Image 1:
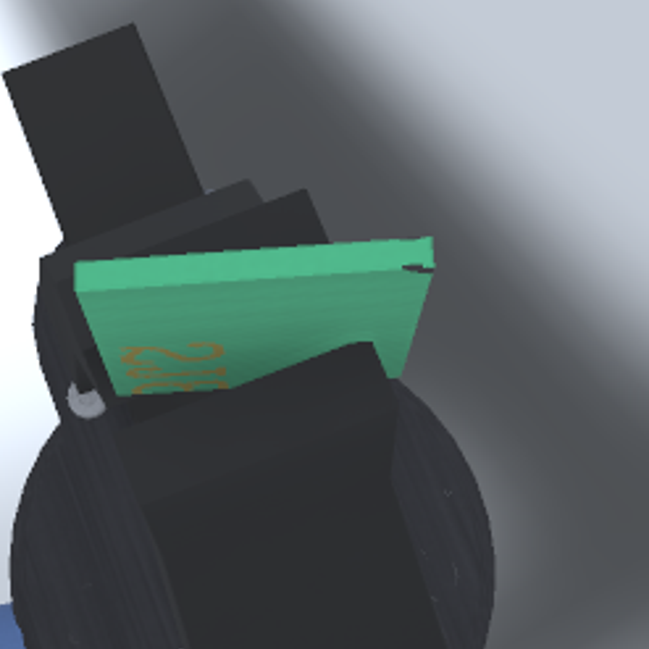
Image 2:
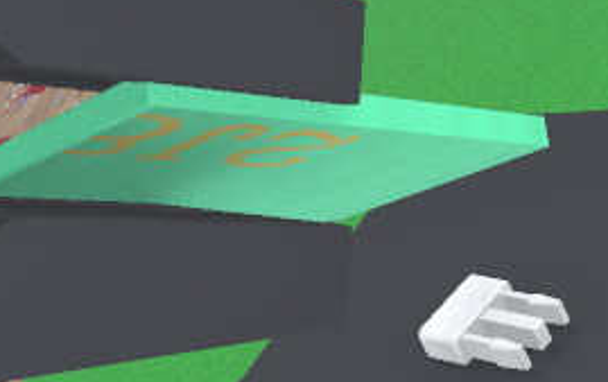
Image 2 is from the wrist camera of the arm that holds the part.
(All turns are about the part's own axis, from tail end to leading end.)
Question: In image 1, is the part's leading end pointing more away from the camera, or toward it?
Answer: toward
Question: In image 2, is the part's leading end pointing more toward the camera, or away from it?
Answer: away
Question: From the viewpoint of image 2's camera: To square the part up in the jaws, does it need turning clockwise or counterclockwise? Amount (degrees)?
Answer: 18 degrees clockwise
